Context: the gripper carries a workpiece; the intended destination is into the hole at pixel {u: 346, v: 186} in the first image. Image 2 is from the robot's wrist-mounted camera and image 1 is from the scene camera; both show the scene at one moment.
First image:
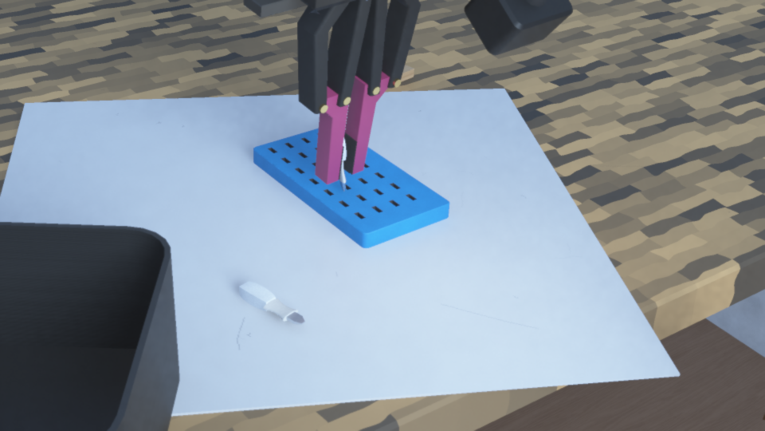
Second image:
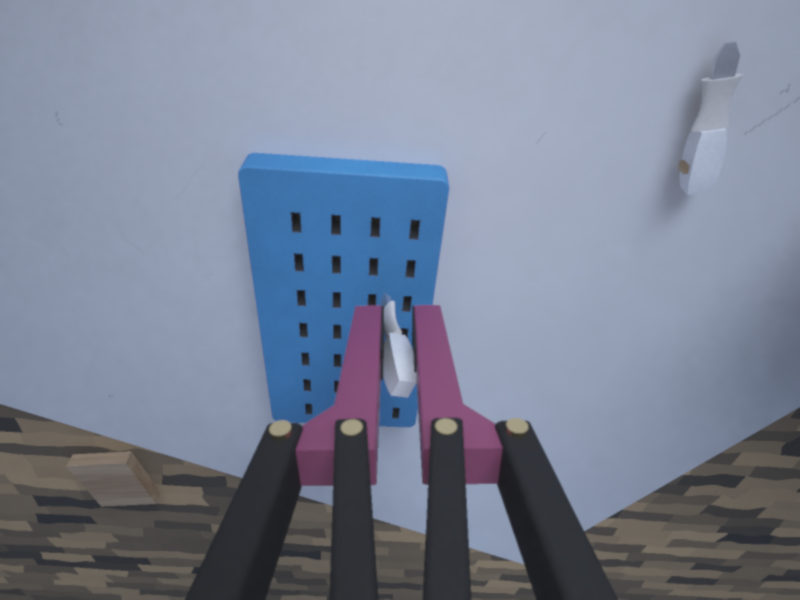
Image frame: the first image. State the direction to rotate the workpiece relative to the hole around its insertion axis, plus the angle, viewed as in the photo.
counterclockwise, 17°
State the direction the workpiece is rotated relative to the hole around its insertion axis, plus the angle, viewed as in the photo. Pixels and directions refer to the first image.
clockwise, 17°
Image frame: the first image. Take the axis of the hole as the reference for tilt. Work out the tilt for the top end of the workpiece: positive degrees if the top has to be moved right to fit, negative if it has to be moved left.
+7°
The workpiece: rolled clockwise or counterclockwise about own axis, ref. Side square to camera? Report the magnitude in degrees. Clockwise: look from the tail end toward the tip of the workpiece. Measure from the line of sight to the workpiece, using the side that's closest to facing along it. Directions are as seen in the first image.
Unclear from this view: somewhere between 2° counterclockwise and 48° counterclockwise. A closer look or another angle would help.
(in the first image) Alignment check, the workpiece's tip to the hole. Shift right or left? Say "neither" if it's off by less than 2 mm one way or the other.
neither
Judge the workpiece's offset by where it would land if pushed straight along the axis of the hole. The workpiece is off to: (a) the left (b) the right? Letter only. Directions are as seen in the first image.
a
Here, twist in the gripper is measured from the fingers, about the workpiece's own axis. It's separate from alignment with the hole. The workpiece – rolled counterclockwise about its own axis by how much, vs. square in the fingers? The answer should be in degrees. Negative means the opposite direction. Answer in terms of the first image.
-22
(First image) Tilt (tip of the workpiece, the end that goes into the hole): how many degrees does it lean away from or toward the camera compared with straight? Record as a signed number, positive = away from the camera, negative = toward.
5°
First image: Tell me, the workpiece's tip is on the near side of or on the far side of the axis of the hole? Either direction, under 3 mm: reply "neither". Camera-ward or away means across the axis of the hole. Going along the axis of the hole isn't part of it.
near side
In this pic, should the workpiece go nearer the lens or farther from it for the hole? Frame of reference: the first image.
Farther
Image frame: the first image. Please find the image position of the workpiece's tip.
x=343, y=190
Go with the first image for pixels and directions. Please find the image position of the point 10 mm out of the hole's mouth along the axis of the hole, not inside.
x=346, y=171
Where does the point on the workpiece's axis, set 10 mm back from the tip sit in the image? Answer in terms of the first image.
x=341, y=175
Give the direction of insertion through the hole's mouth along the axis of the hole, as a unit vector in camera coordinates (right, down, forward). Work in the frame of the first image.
[-0.05, 0.85, 0.52]
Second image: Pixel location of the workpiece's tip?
x=384, y=296
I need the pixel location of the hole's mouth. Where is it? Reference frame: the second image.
x=371, y=302
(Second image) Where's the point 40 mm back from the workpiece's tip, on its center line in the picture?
x=403, y=387
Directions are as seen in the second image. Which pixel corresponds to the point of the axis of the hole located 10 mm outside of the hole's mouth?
x=370, y=321
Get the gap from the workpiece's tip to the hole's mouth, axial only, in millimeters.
0.3 mm
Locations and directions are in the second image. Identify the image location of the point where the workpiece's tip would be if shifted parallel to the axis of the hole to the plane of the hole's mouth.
x=384, y=295
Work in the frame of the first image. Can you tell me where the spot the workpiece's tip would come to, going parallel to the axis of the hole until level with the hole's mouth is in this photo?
x=343, y=190
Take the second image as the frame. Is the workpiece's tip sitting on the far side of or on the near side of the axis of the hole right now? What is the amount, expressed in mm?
near side, 3.0 mm
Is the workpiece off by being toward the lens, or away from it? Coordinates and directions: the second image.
Toward the lens, 3.0 mm.
